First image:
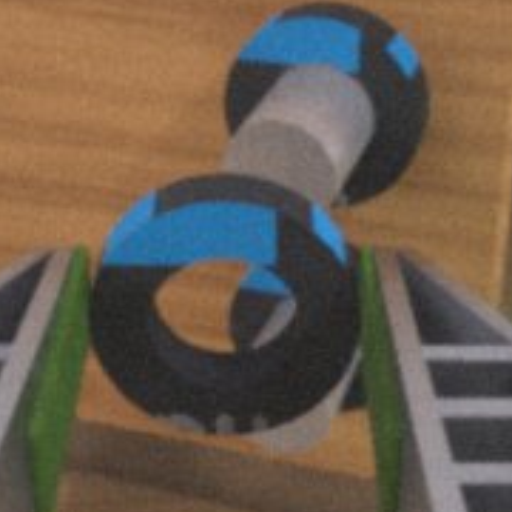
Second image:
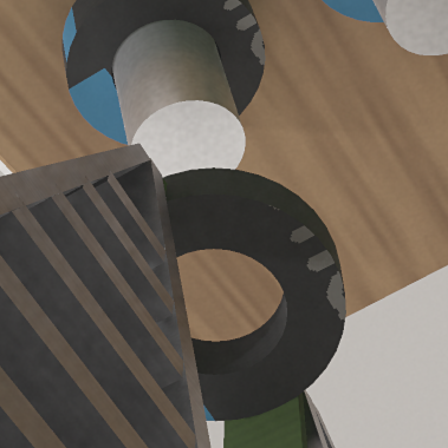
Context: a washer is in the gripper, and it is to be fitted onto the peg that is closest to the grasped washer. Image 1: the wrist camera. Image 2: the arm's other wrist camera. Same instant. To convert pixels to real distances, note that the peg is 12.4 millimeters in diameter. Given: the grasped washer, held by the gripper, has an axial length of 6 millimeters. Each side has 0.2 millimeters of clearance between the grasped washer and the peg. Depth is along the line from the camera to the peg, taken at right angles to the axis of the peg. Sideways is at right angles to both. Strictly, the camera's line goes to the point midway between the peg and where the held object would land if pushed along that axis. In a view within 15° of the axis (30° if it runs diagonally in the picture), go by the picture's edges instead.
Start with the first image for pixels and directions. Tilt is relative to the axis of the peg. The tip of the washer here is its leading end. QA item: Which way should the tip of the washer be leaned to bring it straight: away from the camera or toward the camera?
The tip should be leaned 11° toward the camera.
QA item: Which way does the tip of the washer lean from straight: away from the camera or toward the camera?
The tip leans 11° away from the camera.
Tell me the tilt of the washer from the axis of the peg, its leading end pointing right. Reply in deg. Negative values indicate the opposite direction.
-15
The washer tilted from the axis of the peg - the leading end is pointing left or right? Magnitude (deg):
15° left
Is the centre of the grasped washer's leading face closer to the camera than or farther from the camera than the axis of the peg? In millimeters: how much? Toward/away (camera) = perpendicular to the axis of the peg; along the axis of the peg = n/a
1.2 mm closer
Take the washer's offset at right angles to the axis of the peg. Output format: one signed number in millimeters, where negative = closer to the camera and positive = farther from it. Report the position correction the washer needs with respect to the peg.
1.2
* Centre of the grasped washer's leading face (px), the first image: (226, 290)
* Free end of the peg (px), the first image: (278, 175)
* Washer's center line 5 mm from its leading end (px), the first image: (224, 320)
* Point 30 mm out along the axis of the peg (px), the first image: (172, 330)
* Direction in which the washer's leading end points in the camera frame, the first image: [0.00, -0.50, 0.87]
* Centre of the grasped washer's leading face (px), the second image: (215, 282)
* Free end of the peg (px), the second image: (188, 148)
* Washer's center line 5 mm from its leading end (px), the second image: (214, 309)
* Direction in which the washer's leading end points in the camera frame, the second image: [0.00, -0.50, 0.87]
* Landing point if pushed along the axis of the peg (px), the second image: (177, 135)
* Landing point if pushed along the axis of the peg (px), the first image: (299, 178)
